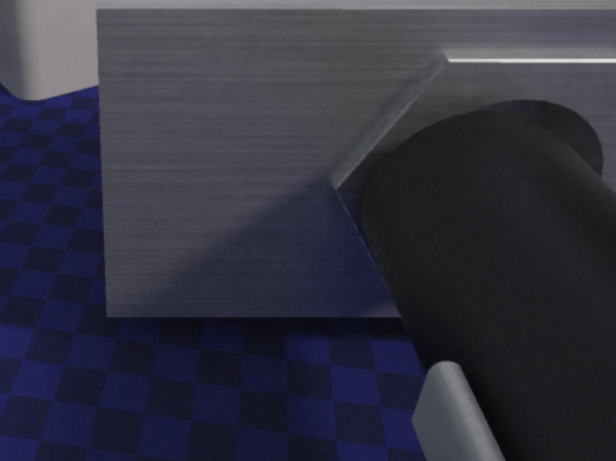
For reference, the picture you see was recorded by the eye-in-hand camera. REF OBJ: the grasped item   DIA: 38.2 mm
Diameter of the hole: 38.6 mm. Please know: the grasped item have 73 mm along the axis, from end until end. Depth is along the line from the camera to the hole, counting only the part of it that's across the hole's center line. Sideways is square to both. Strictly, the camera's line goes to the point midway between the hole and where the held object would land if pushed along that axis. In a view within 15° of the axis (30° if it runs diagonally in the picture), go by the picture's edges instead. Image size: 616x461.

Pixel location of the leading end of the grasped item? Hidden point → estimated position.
(465, 200)
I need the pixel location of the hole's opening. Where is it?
(496, 189)
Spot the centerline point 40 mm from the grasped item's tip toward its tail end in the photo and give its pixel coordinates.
(578, 369)
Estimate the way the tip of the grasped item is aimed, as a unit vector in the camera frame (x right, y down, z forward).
[-0.01, -0.54, 0.84]
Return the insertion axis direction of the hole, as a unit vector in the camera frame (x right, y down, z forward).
[-0.01, -0.54, 0.84]
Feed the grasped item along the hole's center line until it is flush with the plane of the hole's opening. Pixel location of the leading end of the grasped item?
(457, 189)
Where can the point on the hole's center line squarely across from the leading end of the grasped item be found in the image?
(504, 200)
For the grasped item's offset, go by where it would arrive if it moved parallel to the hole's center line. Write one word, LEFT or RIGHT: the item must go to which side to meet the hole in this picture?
RIGHT
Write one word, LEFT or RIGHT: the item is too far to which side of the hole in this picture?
LEFT
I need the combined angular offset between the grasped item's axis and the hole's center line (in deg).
0 degrees
